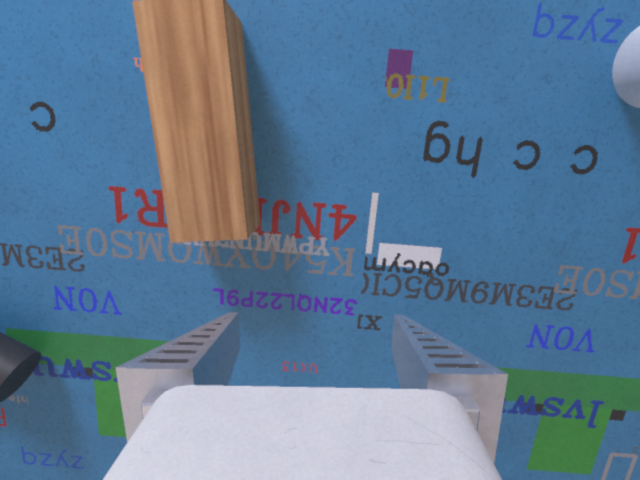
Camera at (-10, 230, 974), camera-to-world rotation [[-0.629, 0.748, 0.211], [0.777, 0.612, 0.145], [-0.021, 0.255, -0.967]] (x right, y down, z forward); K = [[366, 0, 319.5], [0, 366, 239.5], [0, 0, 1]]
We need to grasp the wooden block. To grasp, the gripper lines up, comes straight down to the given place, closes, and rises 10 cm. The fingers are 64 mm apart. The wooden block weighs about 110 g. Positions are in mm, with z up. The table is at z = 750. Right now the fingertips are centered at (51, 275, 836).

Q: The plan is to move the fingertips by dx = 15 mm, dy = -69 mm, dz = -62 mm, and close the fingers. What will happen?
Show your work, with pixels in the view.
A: Open fingertips: (151, 223) and (264, 224)
Their height above the table: 24 mm
Way in: clear.
The fingers overlap it by 14 mm from their tips.
Width at the pads: 40 mm
Once gripped, the pads press on it head-on.
Weight: about 110 g
Center of mass: (206, 130), 52 mm horizontally from the middle of where it's gripped
The pads can hold that.
Answer: It's held firmly, and lifts cleanly.

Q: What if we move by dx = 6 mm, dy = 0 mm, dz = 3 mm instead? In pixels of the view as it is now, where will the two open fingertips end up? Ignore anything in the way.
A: (229, 343) and (384, 345)

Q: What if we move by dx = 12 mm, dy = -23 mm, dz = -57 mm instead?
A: (217, 271) and (330, 272)

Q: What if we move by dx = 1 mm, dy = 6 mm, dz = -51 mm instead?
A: (268, 292) and (384, 293)

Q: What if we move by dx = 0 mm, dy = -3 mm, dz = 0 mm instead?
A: (232, 325) and (386, 327)
